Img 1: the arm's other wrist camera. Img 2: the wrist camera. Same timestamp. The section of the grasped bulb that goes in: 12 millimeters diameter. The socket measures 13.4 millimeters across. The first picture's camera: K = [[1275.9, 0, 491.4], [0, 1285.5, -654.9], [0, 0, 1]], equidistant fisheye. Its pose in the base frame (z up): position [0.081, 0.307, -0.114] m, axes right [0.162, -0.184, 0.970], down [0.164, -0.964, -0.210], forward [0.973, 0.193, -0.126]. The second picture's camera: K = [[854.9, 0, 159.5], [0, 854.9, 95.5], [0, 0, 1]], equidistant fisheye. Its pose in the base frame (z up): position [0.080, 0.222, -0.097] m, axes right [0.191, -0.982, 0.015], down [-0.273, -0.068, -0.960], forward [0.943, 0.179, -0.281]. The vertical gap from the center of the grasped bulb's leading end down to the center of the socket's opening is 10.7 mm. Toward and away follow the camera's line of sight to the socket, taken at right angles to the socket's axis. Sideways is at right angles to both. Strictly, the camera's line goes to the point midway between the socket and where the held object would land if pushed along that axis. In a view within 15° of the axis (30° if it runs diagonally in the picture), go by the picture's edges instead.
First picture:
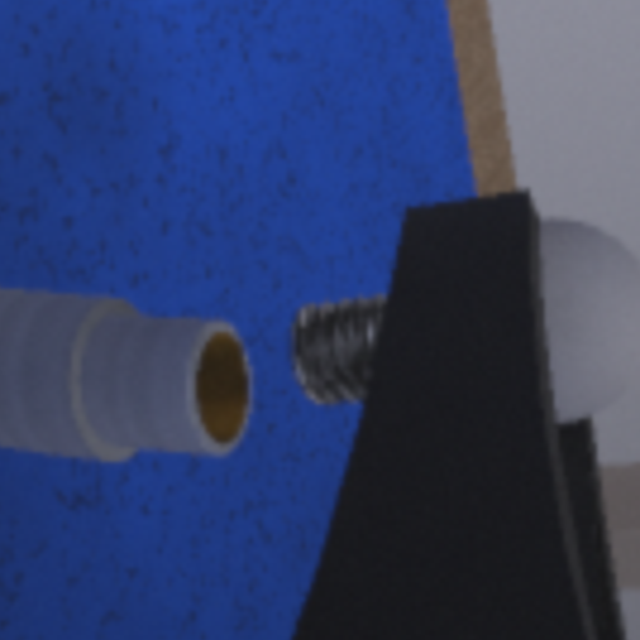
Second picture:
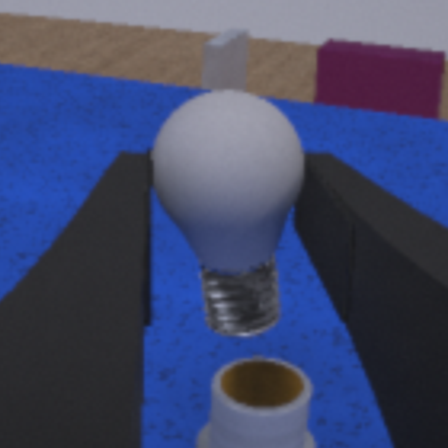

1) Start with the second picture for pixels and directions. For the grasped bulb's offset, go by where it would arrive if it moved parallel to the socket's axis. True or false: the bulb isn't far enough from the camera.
False
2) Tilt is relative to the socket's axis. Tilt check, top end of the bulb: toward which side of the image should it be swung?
Right
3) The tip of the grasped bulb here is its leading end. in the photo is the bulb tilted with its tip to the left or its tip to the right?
right
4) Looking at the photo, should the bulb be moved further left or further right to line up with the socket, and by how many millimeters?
Further right, 3.7 mm
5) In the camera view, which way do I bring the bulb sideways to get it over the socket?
To the right
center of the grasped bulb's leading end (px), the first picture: [313, 355]
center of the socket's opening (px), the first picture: [223, 387]
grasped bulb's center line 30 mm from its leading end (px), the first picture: [588, 312]
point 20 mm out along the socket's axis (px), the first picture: [402, 390]
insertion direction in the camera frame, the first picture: [-0.97, 0.21, 0.13]
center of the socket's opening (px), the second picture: [262, 383]
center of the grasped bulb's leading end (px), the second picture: [243, 319]
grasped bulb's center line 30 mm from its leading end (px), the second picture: [224, 139]
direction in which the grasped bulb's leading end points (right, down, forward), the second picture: [0.13, 0.96, 0.27]
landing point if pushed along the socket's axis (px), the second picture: [239, 375]
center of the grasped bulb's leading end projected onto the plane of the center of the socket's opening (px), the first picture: [219, 352]
